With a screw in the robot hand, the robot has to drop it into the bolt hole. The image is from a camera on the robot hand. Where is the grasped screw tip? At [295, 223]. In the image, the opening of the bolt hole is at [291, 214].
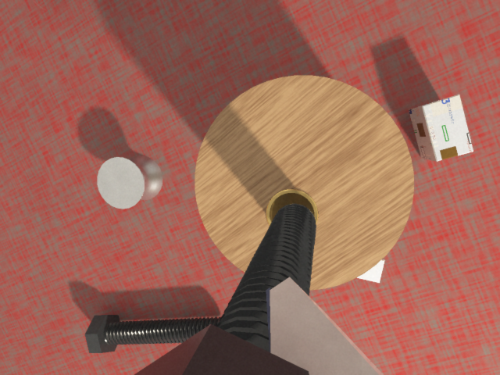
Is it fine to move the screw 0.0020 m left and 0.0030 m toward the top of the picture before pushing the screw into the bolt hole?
Not yet. Tilt the screw's back end 2° toward the top of the picture, pivoting on its leading end. Then make that move, and slide it straight in.
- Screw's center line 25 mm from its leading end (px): [289, 241]
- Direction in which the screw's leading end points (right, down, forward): [0.22, -0.19, 0.96]
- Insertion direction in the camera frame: [0.21, -0.15, 0.97]
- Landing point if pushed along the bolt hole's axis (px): [295, 221]
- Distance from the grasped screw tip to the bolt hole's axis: 0.0036 m
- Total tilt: 2°
